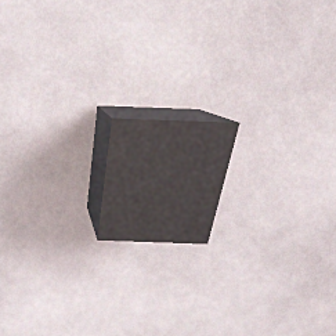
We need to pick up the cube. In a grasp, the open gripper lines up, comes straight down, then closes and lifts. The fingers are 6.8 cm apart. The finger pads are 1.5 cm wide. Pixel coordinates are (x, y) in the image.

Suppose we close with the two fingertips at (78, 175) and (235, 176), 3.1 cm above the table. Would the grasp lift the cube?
Yes
